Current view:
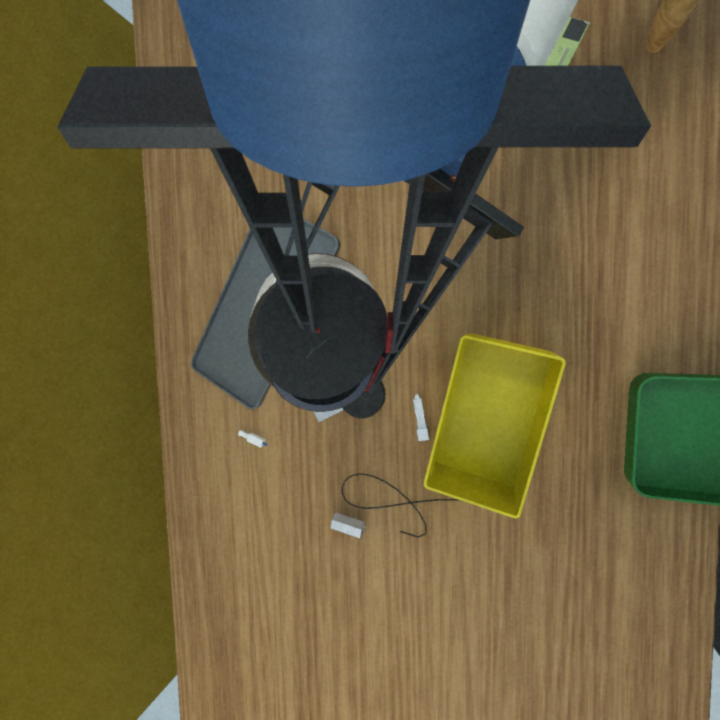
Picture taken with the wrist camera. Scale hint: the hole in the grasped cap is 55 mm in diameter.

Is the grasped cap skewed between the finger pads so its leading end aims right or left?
left

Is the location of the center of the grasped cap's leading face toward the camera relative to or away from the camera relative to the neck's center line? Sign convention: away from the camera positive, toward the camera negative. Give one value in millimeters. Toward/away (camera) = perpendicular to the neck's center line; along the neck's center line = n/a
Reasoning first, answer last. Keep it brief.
Leading end at (318, 330), neck at (321, 367)
Gap along the axis ≈ 9.2 mm
Pushed straight on, it lands at (318, 322)
Its miss has a component of 45.1 px toward the camera
Scale that way ≈ 1.88 px/mm
Offset = 45.1 / 1.88 = 24.0 mm
Answer: -24.0

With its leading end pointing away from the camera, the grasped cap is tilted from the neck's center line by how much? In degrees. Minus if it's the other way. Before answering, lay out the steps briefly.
Leading end at (318, 330)
10 mm back along its center line: (326, 338)
If it were straight, that would be at (319, 338)
The difference has a component of 0.9 px away from the camera
At about 2.12 px/mm, that's 0.9 / 2.12 = 0.4 mm
Its rear end leans asin(0.4 / 10) = 2° that way, so its leading end points toward the camera
Answer: -2

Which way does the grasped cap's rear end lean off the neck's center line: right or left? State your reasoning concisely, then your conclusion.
Leading end at (318, 330)
10 mm back along its center line: (326, 338)
If it were straight, that would be at (319, 338)
The difference has a component of 7.1 px right
At about 2.3 px/mm, that's 7.1 / 2.3 = 3.1 mm
Its rear end leans asin(3.1 / 10) = 18° that way, so its leading end points left
Answer: right

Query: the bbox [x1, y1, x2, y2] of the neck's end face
[270, 320, 372, 411]

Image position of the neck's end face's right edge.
(372, 364)

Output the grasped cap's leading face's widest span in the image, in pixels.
129

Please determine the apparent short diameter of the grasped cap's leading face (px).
113

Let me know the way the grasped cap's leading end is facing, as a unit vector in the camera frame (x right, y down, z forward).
[-0.40, -0.43, 0.81]

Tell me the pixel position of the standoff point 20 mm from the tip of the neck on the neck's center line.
(323, 387)

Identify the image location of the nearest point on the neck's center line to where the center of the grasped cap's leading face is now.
(322, 376)
